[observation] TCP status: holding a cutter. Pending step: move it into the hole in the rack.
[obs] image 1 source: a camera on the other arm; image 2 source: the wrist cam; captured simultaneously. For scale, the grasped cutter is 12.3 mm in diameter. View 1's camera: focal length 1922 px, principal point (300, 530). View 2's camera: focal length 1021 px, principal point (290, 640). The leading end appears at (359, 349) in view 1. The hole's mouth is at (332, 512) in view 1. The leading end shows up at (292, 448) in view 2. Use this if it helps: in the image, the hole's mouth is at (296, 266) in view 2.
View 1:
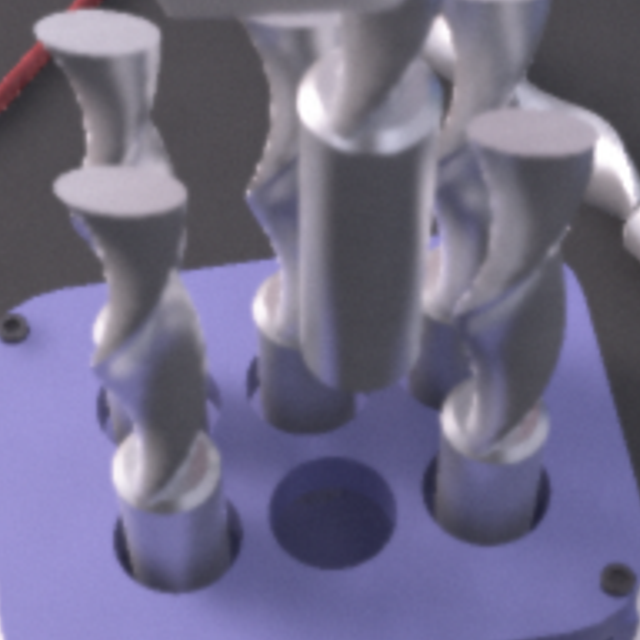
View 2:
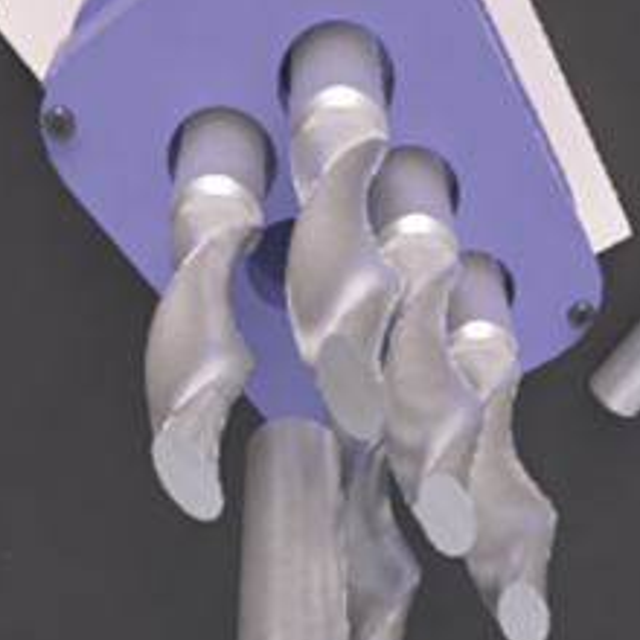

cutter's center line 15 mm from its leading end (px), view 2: (292, 527)
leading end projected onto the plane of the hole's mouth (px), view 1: (358, 525)
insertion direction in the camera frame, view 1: [0.02, 0.47, 0.88]
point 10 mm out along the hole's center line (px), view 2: (296, 302)
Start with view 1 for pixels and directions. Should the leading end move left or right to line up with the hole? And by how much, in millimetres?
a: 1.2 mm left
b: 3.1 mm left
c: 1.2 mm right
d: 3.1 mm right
b
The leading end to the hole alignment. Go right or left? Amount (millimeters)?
3.1 mm left
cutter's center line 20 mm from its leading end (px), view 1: (364, 232)
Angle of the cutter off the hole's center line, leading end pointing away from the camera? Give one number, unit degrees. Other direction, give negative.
0
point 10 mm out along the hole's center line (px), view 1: (332, 472)
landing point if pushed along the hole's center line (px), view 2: (294, 287)
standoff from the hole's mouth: 39.1 mm
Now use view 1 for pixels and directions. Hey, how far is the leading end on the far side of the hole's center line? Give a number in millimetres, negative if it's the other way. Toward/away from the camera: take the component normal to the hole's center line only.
-1.9
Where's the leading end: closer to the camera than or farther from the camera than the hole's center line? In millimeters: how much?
1.9 mm closer
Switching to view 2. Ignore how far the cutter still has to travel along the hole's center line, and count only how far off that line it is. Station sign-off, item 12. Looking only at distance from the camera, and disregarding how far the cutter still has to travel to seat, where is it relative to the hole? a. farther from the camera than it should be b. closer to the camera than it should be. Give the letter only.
a
